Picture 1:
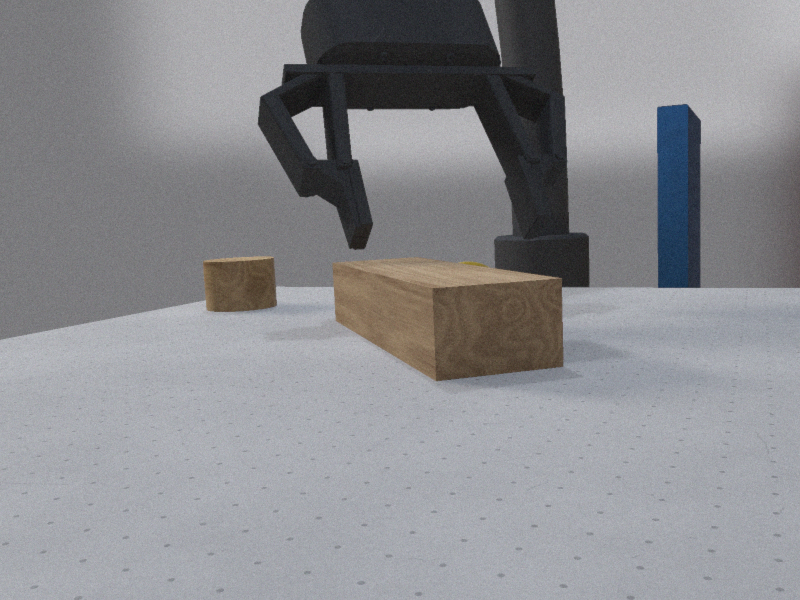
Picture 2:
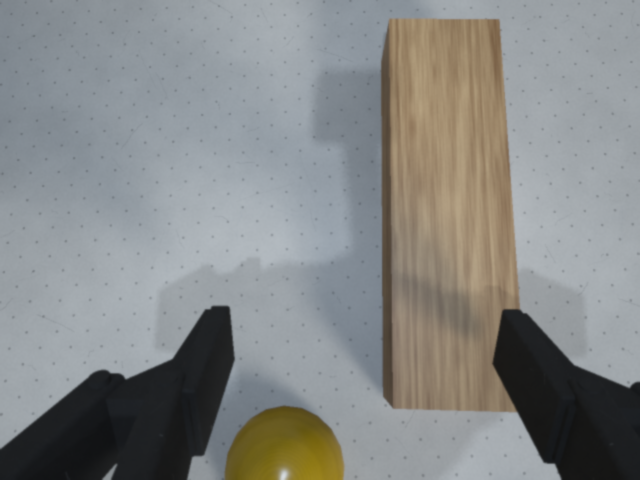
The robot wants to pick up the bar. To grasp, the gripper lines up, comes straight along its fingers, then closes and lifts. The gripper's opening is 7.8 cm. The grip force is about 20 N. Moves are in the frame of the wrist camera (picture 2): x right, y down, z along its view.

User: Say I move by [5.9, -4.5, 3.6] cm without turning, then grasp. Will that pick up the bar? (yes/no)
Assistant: no

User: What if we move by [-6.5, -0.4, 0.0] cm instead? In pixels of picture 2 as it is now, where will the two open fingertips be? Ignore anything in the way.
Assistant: [14, 321] and [274, 325]

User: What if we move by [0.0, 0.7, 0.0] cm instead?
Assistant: [232, 355] and [496, 359]

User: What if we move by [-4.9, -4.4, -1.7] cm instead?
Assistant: [34, 178] and [333, 180]
